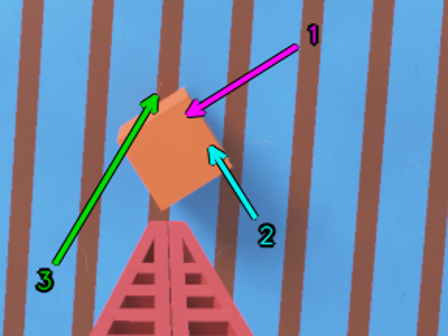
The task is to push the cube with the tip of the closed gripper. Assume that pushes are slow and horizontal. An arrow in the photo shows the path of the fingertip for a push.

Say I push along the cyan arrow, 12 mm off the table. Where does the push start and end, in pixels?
From (254, 216) to (211, 148)

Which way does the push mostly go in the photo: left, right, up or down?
up

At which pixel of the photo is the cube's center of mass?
(173, 145)

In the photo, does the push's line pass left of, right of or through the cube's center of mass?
Right of it

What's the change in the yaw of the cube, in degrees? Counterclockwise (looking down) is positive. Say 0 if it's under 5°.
19
